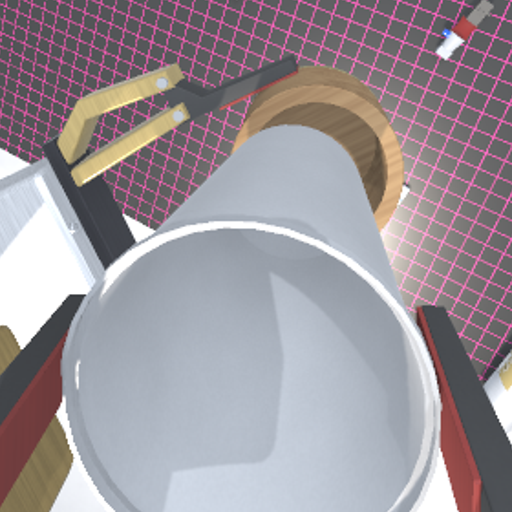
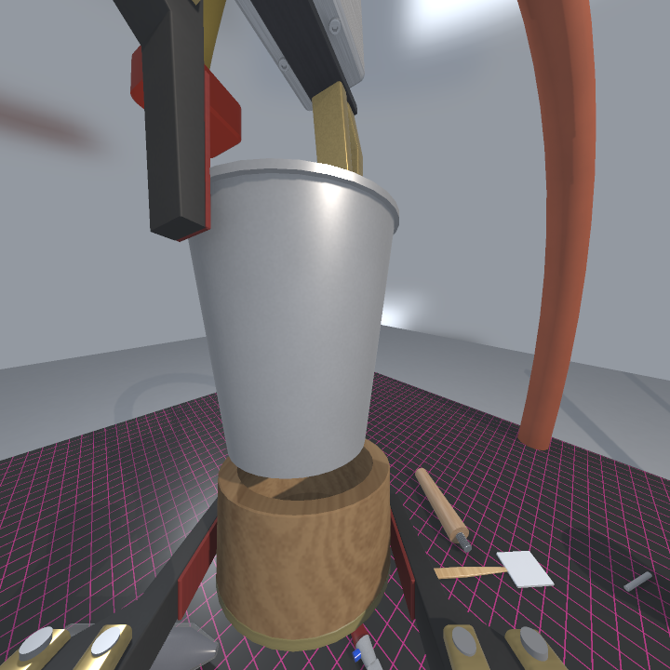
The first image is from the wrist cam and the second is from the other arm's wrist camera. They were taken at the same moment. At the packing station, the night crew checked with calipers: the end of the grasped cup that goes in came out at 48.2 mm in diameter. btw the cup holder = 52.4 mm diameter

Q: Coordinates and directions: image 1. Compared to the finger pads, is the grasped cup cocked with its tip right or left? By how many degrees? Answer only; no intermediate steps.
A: Right, 5°
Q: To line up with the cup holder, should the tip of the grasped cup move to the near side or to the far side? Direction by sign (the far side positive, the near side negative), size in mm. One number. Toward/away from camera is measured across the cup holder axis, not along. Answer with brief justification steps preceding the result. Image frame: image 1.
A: Image 1: tip at (292, 193), cup holder at (316, 172)
Image 2: tip at (299, 435), cup holder at (307, 457)
Let g be the gap along the axis, d the offset away from image 1's camera, and s the offset to the right in image 1
s ≈ -8.4 mm
In image 1 it looks 6.4 mm out along the axis: 0.42 g + 0.91 d + 0.05 s = 6.4
In image 2 it looks 7.2 mm out along the axis: 0.9 g - 0.24 d + 0.36 s = 7.2
Solving: g = 11.9 mm, d = 2.0 mm
Final answer: -2.0
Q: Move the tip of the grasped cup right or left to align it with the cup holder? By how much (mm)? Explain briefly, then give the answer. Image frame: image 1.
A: Tip at (292, 193), cup holder at (316, 172)
Gap along the axis ≈ 11.8 mm
Pushed straight in, it lands at (293, 177)
Its miss has a component of 22.8 px left
Scale that way ≈ 2.71 px/mm
Offset = 22.8 / 2.71 = 8.4 mm
Final answer: Right, 8.4 mm
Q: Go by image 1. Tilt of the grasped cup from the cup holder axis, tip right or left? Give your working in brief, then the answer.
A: Tip at (292, 193)
50 mm back along its center line: (267, 303)
If it were straight, that would be at (284, 298)
The difference has a component of 17.0 px left
At about 4.23 px/mm, that's 17.0 / 4.23 = 4.0 mm
Its tail end leans asin(4.0 / 50) = 5° that way, so its tip points right
Final answer: Right
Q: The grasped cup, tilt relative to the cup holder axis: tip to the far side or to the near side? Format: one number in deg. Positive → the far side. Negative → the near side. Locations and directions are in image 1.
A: -2
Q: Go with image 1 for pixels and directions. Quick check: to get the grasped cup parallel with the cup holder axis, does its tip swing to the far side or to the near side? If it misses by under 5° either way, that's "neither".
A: neither
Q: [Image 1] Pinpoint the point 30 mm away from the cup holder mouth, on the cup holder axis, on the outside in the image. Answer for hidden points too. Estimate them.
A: (318, 216)
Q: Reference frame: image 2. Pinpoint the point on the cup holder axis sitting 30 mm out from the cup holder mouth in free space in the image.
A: (307, 382)
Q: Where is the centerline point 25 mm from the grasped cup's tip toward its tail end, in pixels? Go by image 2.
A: (298, 368)
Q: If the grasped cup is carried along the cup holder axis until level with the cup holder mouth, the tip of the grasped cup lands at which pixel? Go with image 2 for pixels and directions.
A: (298, 468)
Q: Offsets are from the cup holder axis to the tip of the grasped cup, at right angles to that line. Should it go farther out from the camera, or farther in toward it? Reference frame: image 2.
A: Farther out from the camera, 8.1 mm.
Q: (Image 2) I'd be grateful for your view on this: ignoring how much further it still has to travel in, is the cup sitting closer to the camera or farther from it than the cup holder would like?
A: closer
